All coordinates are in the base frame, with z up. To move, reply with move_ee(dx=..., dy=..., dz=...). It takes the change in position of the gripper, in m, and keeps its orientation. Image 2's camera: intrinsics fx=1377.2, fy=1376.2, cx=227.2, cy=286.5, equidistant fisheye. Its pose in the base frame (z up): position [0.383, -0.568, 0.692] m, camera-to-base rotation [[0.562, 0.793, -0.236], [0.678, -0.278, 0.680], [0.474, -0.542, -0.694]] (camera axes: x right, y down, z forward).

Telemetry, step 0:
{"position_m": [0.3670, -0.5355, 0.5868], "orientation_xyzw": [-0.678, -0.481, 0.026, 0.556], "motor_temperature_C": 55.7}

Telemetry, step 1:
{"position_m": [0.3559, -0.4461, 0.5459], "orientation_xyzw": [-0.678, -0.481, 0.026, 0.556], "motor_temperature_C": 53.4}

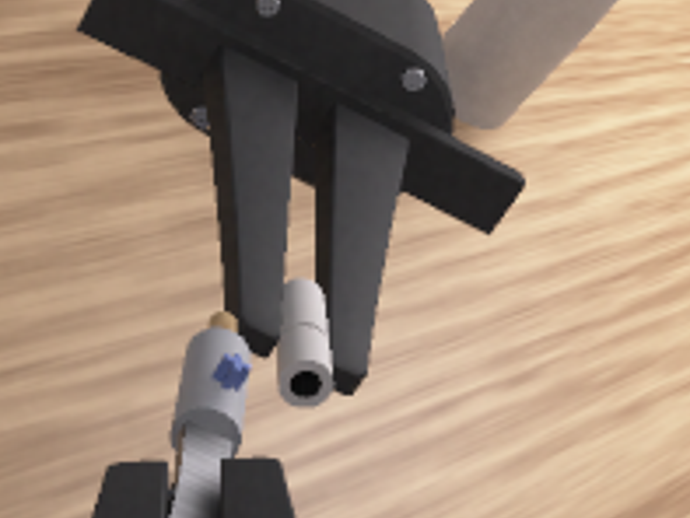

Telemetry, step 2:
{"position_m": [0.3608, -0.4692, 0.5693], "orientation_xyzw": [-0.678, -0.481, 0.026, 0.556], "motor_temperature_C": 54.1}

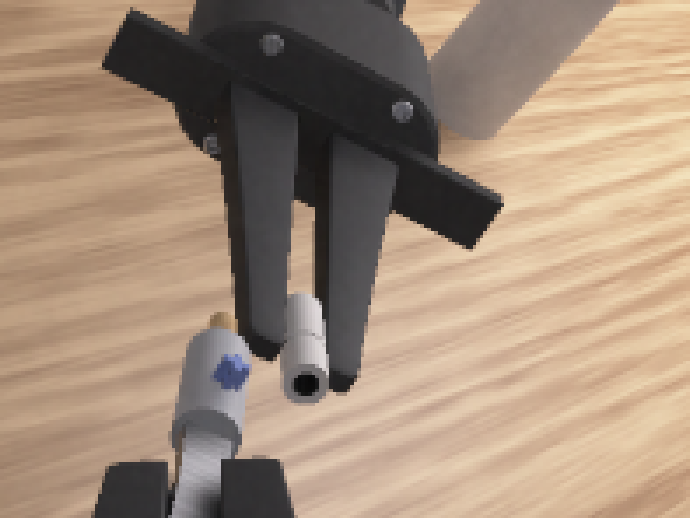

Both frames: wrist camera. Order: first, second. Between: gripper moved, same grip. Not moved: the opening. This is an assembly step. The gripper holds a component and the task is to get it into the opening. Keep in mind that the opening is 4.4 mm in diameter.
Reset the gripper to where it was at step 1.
move_ee(dx=-0.0049, dy=0.0231, dz=-0.0234)
